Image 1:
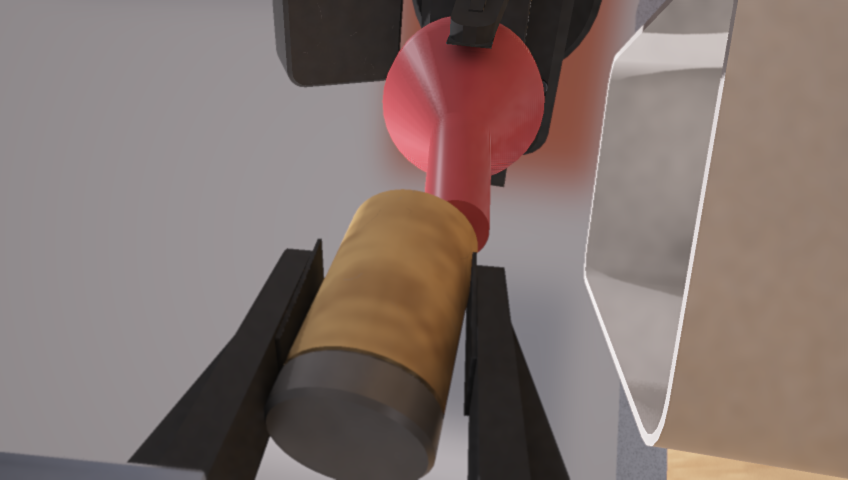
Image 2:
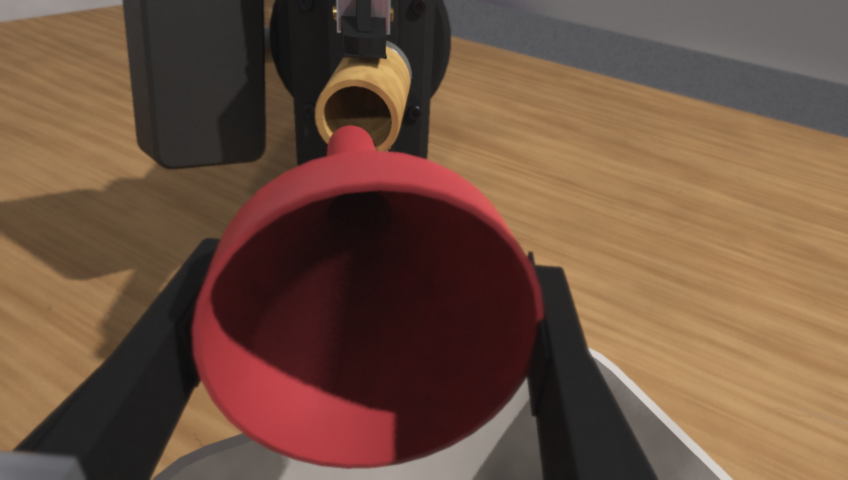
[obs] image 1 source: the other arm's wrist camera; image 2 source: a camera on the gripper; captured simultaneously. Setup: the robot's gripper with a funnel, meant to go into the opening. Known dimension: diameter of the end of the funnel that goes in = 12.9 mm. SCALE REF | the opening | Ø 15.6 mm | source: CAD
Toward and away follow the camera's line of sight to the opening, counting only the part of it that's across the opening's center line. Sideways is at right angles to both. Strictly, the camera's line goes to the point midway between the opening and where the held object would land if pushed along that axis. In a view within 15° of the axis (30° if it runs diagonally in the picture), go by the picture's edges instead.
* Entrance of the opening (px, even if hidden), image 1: [414, 239]
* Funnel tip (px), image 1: [455, 230]
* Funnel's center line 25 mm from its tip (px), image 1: [459, 166]
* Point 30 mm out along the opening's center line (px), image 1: [448, 136]
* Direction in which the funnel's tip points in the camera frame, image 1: [-0.08, 0.50, -0.86]
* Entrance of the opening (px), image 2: [357, 120]
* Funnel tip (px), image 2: [350, 147]
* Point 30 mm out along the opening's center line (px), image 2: [331, 182]
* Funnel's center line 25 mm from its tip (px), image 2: [356, 189]
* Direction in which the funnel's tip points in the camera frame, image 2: [-0.15, -0.45, 0.88]
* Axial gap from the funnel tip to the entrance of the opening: 2 mm
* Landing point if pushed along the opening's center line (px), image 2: [352, 144]
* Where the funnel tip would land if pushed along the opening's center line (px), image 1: [453, 239]
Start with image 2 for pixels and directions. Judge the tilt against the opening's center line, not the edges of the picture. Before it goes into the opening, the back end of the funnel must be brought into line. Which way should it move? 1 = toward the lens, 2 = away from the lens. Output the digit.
2
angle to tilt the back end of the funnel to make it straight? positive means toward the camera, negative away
-11°
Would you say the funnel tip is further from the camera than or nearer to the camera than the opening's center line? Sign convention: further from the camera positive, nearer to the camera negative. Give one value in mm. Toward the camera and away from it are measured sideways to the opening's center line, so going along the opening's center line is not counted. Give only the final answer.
+6
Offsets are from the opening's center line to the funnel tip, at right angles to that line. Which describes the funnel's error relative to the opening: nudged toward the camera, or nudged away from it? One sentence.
It's nudged away from the camera.
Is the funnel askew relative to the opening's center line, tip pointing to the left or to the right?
Left
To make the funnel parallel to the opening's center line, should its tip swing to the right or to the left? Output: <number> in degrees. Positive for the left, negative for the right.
-9
